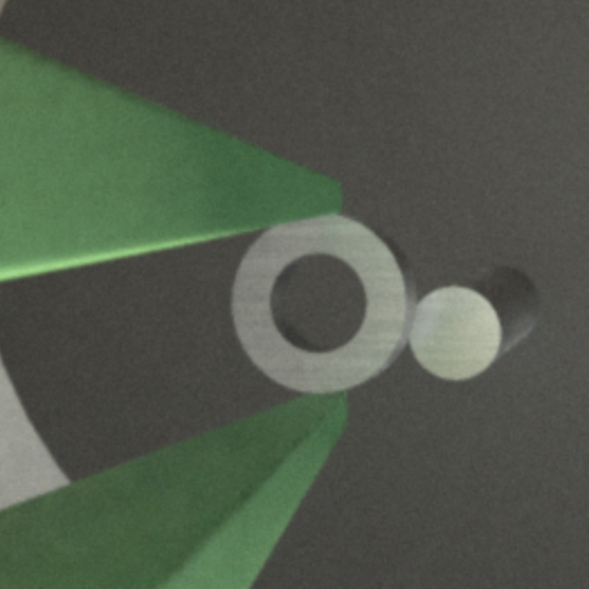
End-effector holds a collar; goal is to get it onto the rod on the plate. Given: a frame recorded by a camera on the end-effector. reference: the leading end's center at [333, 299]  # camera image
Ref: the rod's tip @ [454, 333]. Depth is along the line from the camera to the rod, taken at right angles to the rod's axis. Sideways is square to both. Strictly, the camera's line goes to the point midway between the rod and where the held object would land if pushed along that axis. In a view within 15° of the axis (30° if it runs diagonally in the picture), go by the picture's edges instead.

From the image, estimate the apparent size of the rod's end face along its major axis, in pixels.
93 px
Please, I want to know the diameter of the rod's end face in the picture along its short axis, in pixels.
90 px
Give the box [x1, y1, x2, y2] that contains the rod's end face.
[409, 287, 499, 379]
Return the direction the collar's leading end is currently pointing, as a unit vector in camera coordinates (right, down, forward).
[0.14, 0.02, 0.99]
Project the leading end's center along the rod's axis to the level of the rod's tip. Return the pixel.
[337, 298]
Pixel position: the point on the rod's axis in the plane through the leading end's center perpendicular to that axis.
[451, 335]
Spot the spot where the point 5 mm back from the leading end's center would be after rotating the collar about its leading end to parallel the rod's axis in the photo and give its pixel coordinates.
[320, 304]
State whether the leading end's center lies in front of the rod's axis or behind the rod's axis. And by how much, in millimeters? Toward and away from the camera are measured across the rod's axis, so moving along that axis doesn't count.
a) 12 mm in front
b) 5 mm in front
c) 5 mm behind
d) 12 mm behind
d
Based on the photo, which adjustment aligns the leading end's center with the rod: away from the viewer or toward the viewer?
Toward
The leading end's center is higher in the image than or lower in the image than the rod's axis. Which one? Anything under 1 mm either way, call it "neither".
Higher
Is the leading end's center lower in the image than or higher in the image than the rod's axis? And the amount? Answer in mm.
Higher, 10 mm
